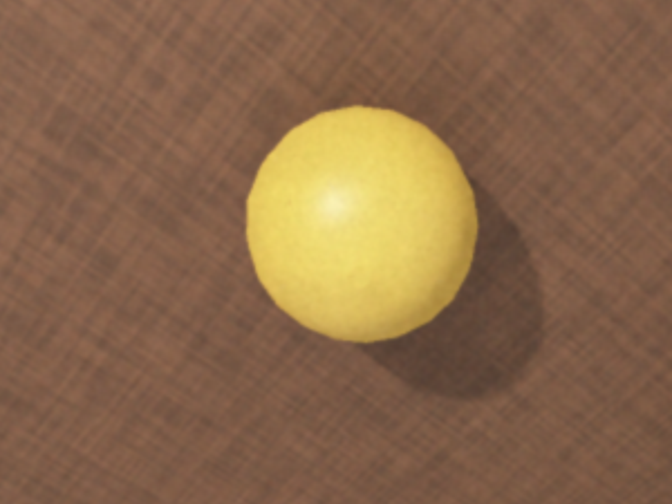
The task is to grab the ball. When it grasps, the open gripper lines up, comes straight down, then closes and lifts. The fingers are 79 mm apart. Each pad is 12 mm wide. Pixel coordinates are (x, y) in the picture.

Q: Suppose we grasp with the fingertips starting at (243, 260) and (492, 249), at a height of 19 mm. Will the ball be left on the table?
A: No
